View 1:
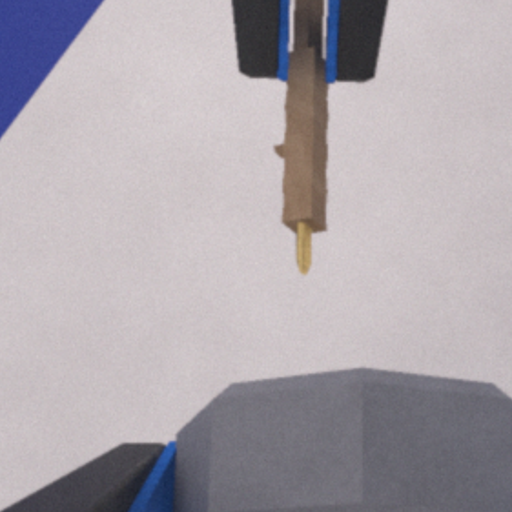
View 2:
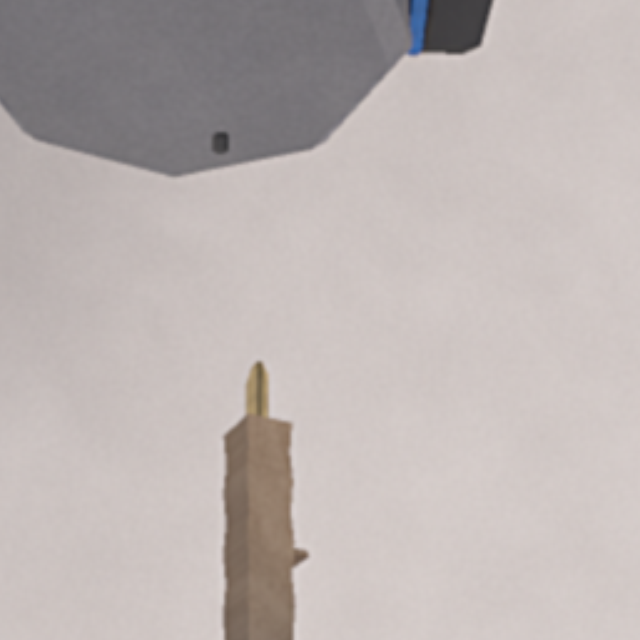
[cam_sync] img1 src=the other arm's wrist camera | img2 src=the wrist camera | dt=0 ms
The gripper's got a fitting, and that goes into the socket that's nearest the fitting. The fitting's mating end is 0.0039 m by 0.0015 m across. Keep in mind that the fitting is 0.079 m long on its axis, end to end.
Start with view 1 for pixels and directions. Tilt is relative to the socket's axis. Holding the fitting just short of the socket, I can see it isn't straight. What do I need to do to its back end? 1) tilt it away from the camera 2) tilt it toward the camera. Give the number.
1
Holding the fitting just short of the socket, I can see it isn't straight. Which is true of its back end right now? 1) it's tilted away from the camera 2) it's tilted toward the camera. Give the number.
2
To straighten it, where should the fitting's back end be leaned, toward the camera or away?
It should be leaned away from the camera.
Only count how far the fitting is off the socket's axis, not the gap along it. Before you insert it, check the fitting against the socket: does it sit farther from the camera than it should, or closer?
Farther
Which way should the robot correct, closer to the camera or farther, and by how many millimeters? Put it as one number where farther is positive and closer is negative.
-1.7 mm
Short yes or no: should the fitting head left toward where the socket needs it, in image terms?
No
